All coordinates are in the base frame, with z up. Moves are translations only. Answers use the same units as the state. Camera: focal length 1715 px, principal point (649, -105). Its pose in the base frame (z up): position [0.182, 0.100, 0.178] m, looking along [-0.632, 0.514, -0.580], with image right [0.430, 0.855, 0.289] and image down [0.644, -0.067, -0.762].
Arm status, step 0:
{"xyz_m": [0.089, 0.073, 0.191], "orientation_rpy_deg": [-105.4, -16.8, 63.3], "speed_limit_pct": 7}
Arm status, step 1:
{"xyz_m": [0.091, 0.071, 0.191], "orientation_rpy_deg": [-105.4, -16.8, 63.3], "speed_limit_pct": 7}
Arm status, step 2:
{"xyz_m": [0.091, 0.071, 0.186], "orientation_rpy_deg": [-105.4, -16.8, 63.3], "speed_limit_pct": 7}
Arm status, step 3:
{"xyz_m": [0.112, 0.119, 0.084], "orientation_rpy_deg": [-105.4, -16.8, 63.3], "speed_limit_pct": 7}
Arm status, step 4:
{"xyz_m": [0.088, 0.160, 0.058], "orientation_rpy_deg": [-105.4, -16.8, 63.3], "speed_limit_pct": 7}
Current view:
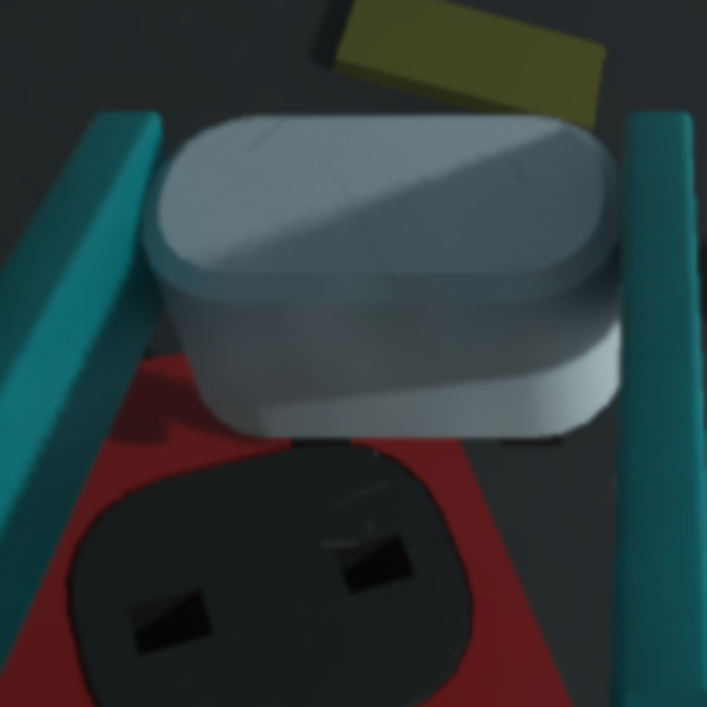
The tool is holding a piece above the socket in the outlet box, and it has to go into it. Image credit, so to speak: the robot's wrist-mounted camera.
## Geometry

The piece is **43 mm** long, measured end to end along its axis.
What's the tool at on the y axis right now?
0.160

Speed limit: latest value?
7%

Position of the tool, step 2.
[0.091, 0.071, 0.186]

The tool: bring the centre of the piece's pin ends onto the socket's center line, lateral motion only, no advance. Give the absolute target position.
[0.093, 0.144, 0.058]

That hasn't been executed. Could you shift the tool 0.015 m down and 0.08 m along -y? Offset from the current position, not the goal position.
[0.000, -0.080, -0.015]
